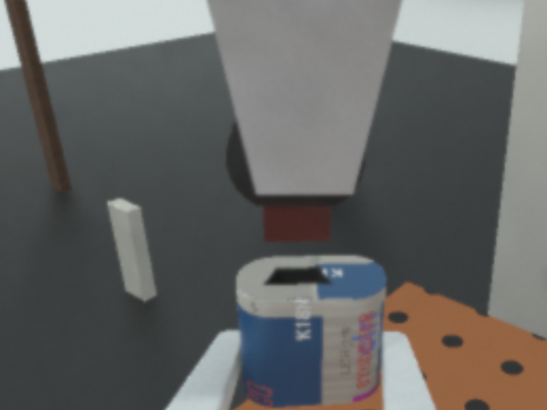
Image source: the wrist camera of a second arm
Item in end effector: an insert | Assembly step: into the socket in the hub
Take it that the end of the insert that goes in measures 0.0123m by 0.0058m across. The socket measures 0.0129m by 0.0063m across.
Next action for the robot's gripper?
It's lined up and straight, so slide it straight in.
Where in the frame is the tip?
(297, 234)
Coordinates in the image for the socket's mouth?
(297, 275)
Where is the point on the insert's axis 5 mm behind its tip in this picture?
(296, 211)
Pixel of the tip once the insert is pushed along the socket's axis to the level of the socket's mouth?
(297, 275)
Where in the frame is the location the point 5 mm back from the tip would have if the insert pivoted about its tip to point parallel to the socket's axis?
(296, 211)
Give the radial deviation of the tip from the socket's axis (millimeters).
0 mm
